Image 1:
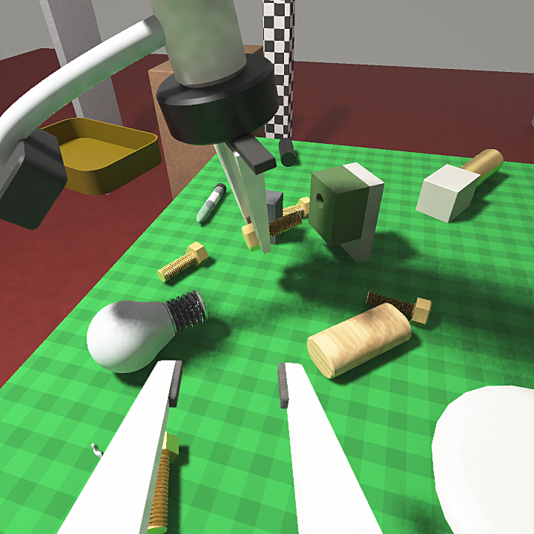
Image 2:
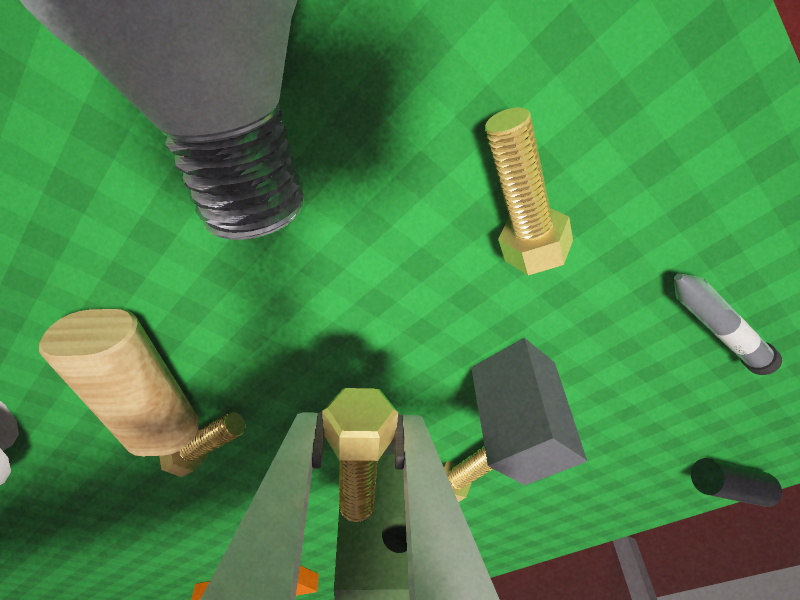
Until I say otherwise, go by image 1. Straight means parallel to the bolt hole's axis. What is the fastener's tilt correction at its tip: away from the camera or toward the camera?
The tip needs 7° away from the camera.
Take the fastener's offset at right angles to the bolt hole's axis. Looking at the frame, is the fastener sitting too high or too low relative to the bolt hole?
Too low
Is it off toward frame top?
No
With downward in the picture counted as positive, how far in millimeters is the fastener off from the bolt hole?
+9.3 mm
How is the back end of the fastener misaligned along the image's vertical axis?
Tilted down
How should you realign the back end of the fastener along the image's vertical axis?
Tilt it up
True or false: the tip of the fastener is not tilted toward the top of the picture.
False
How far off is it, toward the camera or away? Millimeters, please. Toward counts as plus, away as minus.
+13.5 mm
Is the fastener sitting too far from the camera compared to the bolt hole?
No
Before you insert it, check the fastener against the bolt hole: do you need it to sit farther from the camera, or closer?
Farther
